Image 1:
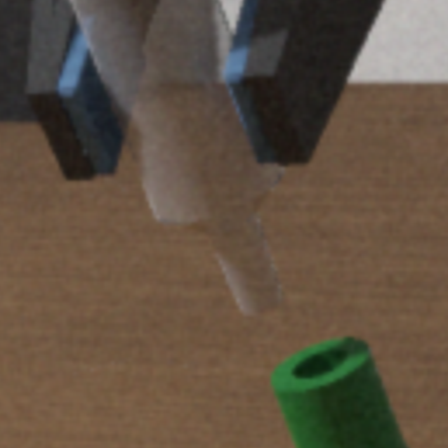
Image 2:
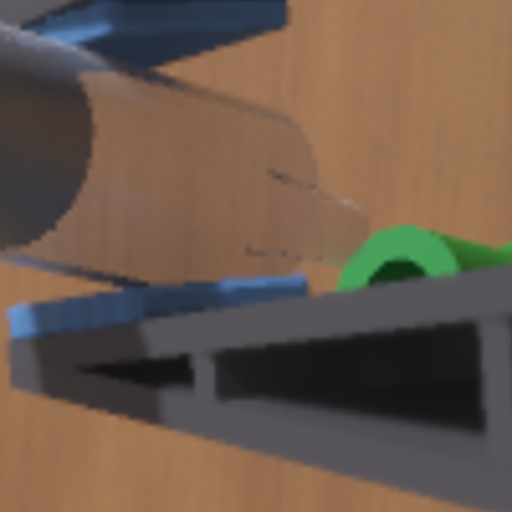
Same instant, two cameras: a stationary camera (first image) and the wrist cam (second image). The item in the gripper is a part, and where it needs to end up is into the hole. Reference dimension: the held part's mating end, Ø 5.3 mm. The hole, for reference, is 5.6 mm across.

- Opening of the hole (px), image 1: x=319, y=364
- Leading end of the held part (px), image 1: x=262, y=304
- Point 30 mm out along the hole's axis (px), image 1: x=211, y=79
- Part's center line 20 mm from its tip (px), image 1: x=189, y=115
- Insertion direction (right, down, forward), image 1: [0.34, 0.91, 0.24]
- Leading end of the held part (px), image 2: x=341, y=233
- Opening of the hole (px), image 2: x=396, y=299
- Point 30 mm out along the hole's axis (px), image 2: x=119, y=235
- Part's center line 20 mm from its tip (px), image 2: x=155, y=185
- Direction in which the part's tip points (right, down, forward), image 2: [0.72, 0.04, 0.70]
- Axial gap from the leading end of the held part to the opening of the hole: 7.1 mm
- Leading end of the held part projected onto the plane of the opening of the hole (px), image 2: x=401, y=248
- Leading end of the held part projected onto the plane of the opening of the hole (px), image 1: x=287, y=369
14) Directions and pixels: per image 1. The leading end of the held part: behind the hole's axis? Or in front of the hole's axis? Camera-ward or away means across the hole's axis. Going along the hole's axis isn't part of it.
Behind
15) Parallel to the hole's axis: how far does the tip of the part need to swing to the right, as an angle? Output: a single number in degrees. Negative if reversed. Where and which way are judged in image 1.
0
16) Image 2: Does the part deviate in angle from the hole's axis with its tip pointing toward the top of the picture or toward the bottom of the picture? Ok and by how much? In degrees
0°
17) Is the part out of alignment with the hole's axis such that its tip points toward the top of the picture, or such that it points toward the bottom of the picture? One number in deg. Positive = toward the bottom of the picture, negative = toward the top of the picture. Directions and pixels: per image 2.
0
